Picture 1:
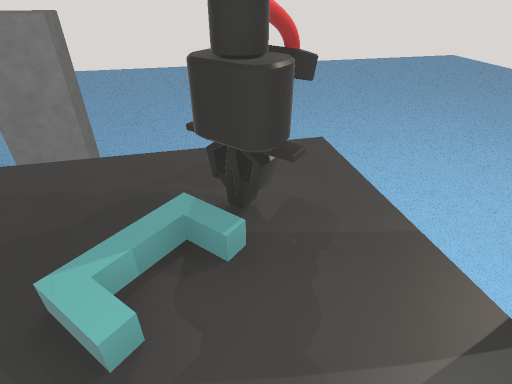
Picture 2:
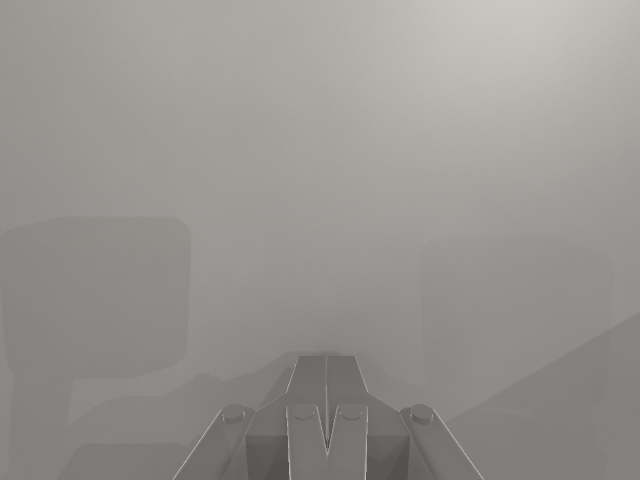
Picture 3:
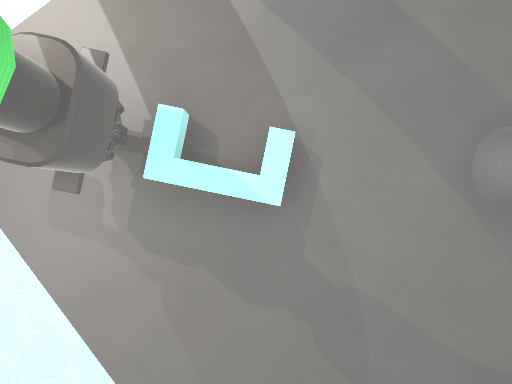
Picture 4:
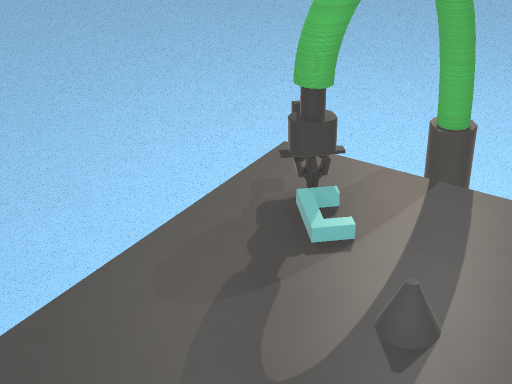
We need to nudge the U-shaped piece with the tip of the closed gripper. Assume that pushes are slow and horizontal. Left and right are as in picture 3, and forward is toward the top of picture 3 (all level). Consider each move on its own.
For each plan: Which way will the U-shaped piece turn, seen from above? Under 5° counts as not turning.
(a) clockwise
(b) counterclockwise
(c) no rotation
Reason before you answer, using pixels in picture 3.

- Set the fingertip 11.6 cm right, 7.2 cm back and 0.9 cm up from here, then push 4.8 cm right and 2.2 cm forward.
Center of mass: (218, 165)
Path: (238, 213) to (292, 189)
Looking along the push, its line passes 4.8 cm right of the center of mass.
Pushing on the right turns it counterclockwise.
Answer: b

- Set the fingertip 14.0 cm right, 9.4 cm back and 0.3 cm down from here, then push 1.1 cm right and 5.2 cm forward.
Center of mass: (218, 165)
Path: (265, 236) to (276, 180)
Looking along the push, its line passes 5.5 cm right of the center of mass.
Pushing on the right turns it counterclockwise.
Answer: b

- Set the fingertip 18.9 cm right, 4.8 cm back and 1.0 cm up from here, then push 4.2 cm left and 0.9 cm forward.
Center of mass: (218, 165)
Path: (321, 186) to (274, 176)
Looking along the push, its line passes 0.1 cm left of the center of mass.
That leaves almost no lever to turn it.
Answer: c

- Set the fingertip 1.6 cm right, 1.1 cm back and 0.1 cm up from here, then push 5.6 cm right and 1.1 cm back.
Center of mass: (218, 165)
Path: (130, 146) to (190, 158)
Looking along the push, its line passes 0.1 cm left of the center of mass.
That leaves almost no lever to turn it.
Answer: c

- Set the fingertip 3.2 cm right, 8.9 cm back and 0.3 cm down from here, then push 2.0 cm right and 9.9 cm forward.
Center of mass: (218, 165)
Path: (149, 231) to (171, 125)
Looking along the push, its line passes 5.2 cm left of the center of mass.
Pushing on the left turns it clockwise.
Answer: a
